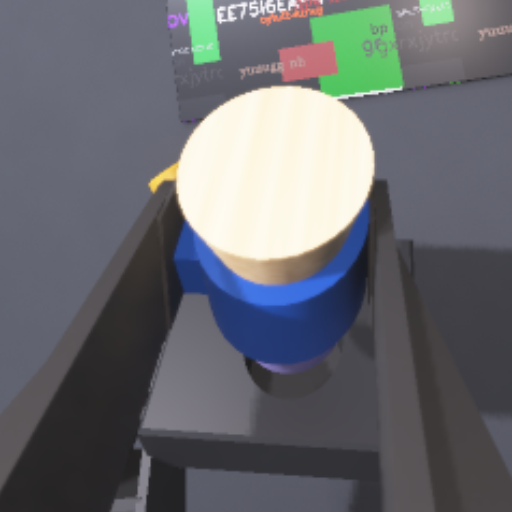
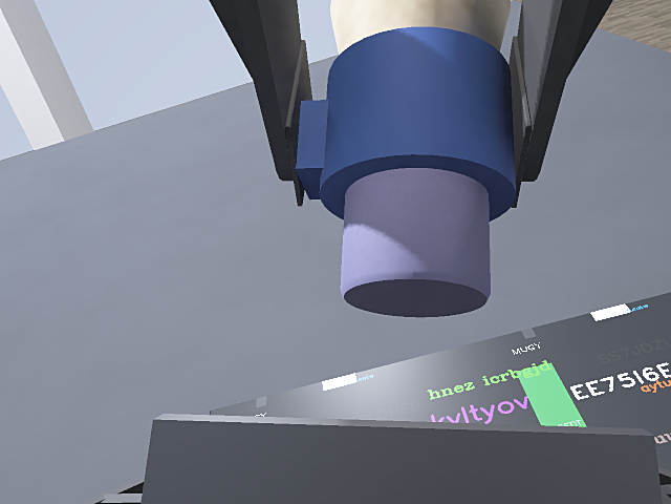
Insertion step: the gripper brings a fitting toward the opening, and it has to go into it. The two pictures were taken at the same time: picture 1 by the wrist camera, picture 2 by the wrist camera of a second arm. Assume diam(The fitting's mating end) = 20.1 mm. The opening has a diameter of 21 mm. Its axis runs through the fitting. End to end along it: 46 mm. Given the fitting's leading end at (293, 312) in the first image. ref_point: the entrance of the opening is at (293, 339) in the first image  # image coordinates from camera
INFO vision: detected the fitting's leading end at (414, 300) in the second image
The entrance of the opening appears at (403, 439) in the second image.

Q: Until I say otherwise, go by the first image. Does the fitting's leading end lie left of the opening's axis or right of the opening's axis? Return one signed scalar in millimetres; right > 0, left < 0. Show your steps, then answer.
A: Leading end at (293, 312), opening at (293, 339)
Gap along the axis ≈ 17.8 mm
Pushed straight in, it lands at (297, 357)
Its miss has a component of 2.4 px right
Scale that way ≈ 4.92 px/mm
Offset = 2.4 / 4.92 = 0.5 mm
Answer: 0.5
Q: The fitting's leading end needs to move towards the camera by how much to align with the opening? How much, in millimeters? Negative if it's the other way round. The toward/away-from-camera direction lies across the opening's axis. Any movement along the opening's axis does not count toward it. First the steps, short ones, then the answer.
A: The first image: leading end at (293, 312), opening at (293, 339)
The second image: leading end at (414, 300), opening at (403, 439)
Let g be the gap along the axis, d the offset away from the first image's camera, and s the offset to the right in the first image
s ≈ 0.5 mm
In the first image it looks 4.1 mm out along the axis: 0.41 g + 0.91 d = 4.1
In the second image it looks 18.0 mm out along the axis: 0.99 g - 0.11 d - 0.02 s = 18.0
Solving: g = 17.8 mm, d = -3.5 mm
Answer: -3.5
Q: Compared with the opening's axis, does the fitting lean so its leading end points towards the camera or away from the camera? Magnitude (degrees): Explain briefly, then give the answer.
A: Leading end at (293, 312)
30 mm back along its center line: (283, 223)
If it were straight, that would be at (283, 216)
The difference has a component of 7.1 px towards the camera
At about 5.77 px/mm, that's 7.1 / 5.77 = 1.2 mm
Its tail end leans asin(1.2 / 30) = 2° that way, so its leading end points away from the camera
Answer: 2 deg away
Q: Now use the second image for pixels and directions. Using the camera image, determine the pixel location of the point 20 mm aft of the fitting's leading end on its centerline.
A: (416, 165)
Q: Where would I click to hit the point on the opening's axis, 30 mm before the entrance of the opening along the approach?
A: (406, 226)
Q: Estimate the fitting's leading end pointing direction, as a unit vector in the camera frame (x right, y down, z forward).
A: [-0.05, 0.94, -0.33]
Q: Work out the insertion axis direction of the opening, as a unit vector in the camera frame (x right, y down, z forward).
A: [-0.05, 0.93, -0.37]
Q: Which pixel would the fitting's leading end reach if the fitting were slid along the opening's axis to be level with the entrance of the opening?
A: (413, 436)
